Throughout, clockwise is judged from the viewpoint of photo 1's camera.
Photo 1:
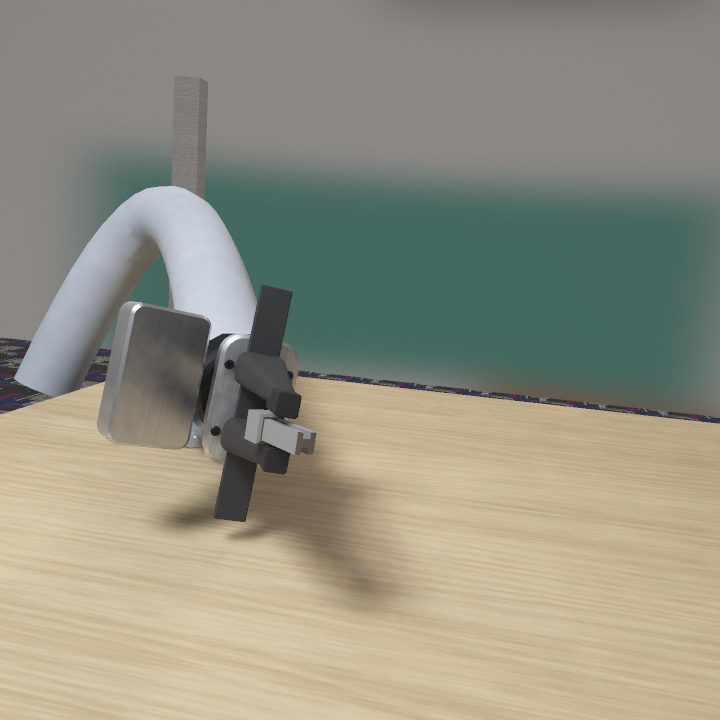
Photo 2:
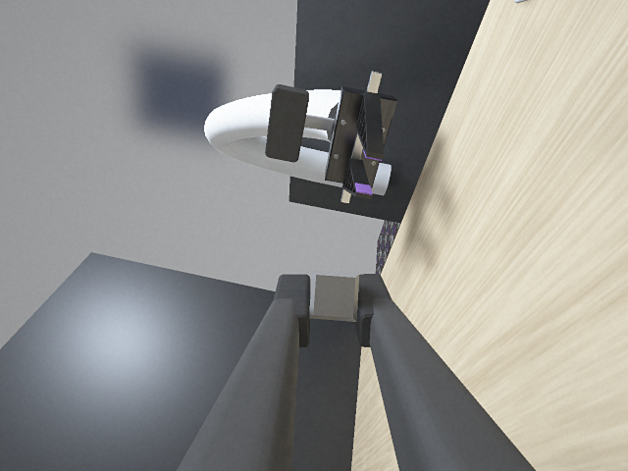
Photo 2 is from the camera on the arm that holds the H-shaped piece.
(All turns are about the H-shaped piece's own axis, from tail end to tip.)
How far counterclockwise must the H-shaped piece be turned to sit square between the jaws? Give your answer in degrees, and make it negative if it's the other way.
-4
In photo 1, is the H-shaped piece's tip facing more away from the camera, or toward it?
Toward
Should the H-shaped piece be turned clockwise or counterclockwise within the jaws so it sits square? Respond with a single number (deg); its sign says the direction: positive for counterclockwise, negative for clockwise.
-4
